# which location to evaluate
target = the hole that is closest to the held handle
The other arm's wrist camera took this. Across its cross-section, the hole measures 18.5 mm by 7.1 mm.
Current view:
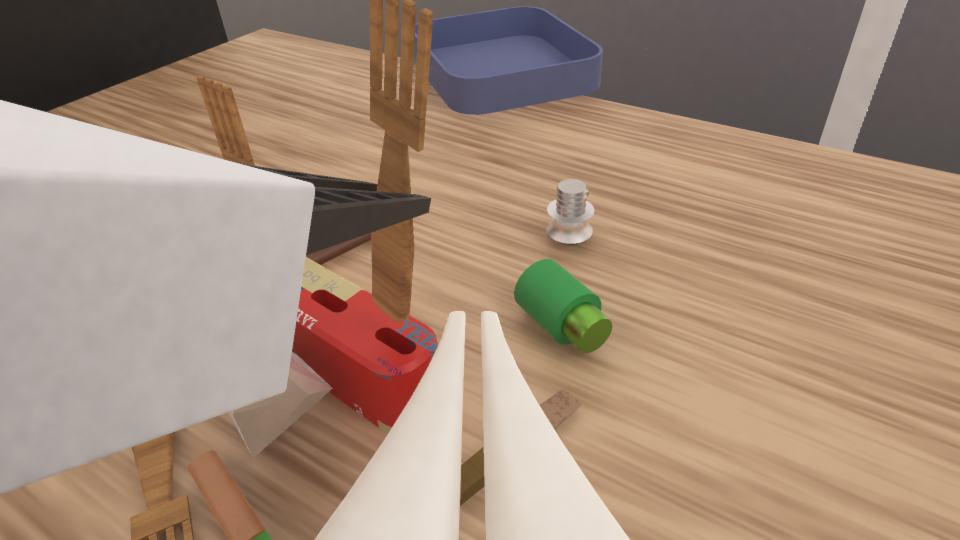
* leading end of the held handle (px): [390, 312]
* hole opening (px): [395, 340]
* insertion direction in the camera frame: [0.04, 0.78, 0.63]
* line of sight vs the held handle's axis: 38°
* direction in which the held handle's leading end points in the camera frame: [-0.13, 0.66, 0.74]
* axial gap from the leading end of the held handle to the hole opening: 9.3 mm
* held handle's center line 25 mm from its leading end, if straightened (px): [380, 258]
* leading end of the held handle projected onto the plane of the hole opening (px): [393, 331]
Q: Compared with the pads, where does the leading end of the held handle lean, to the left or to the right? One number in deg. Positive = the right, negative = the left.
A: -14
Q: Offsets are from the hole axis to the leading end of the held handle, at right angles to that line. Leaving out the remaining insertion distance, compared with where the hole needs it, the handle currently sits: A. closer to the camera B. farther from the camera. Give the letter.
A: B
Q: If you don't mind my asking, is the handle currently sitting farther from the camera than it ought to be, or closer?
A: farther
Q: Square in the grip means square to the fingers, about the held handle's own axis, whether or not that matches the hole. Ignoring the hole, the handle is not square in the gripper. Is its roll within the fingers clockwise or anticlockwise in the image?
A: Clockwise
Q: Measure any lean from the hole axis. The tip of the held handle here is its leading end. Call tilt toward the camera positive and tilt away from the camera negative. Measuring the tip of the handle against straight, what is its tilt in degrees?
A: -11°
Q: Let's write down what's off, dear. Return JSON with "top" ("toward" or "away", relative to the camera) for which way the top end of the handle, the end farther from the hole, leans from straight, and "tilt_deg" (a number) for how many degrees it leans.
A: {"top": "toward", "tilt_deg": 11}
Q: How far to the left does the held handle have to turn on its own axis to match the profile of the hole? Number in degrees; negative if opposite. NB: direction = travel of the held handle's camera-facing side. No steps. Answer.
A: -1
